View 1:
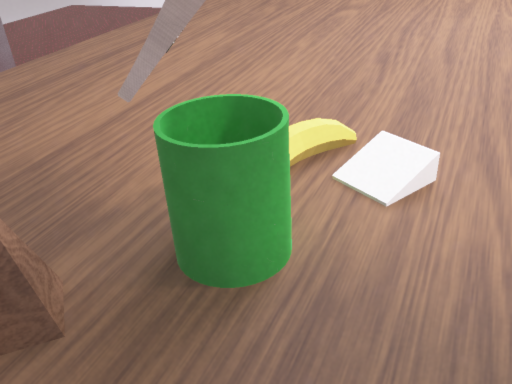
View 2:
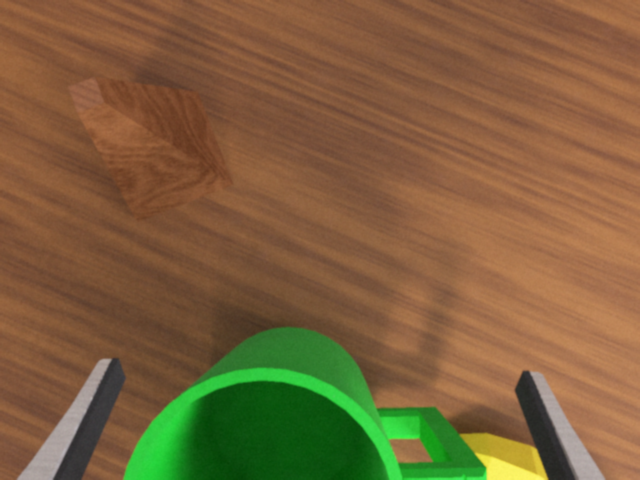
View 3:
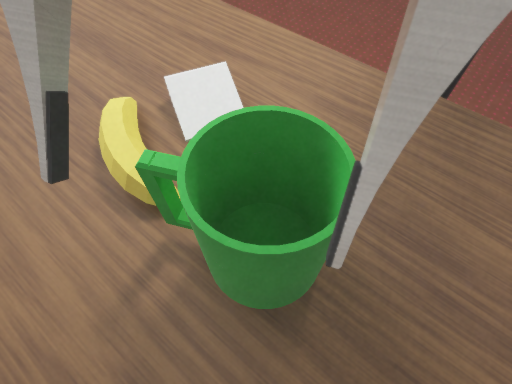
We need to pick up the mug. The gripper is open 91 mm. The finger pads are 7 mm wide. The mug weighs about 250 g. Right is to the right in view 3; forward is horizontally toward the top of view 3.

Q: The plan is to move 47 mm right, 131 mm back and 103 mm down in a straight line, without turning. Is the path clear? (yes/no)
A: yes
